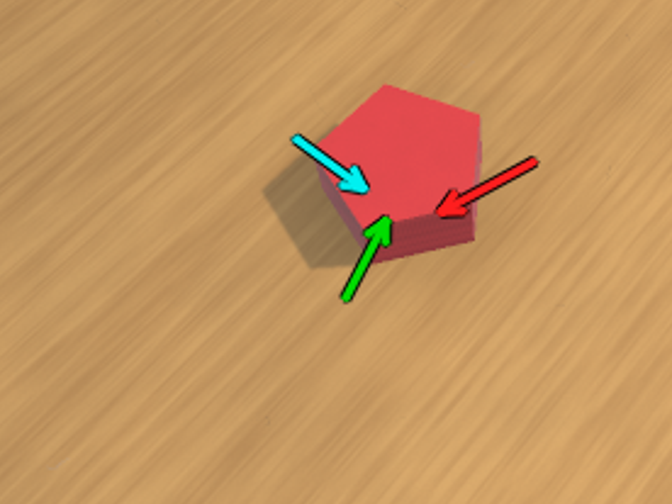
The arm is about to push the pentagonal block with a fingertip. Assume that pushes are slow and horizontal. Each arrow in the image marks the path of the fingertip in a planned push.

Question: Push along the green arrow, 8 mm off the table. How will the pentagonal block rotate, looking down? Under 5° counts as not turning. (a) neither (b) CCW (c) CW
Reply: a
